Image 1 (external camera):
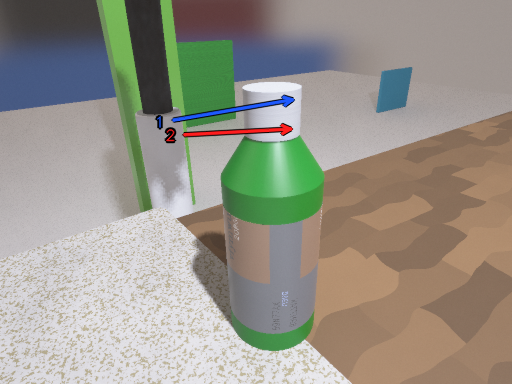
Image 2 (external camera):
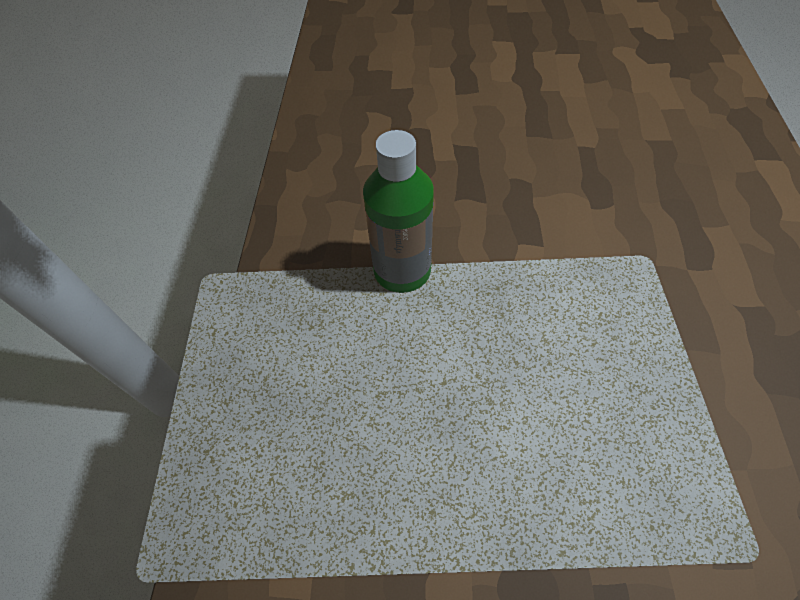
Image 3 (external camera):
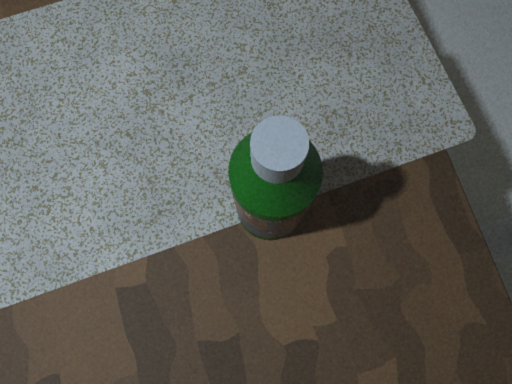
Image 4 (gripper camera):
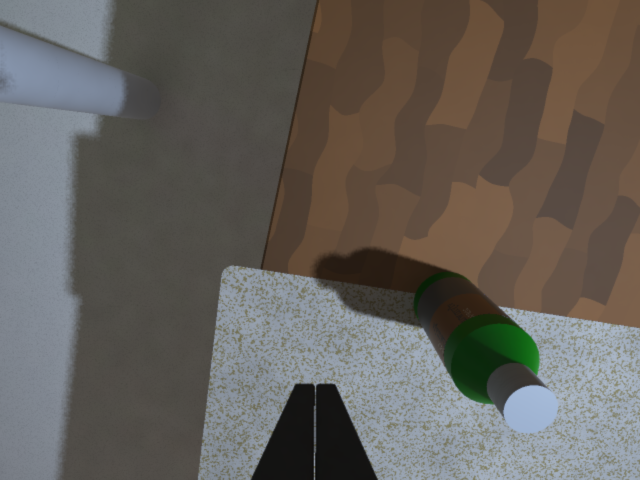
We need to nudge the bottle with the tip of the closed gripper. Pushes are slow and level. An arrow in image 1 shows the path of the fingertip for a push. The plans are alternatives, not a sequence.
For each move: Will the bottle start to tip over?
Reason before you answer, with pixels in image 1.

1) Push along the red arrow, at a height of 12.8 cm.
Center of mass: (272, 238)
Path: (184, 134) to (290, 129)
The push is 12.8 cm up, and the edge of the base is 2.7 cm past the center of mass.
Tipping takes table friction over about 0.2, and most tables have more.
Answer: Yes

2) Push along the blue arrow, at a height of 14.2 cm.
Center of mass: (272, 238)
Path: (173, 120) to (292, 99)
The push is 14.2 cm up, and the edge of the base is 2.7 cm past the center of mass.
Tipping takes table friction over about 0.2, and most tables have more.
Answer: Yes
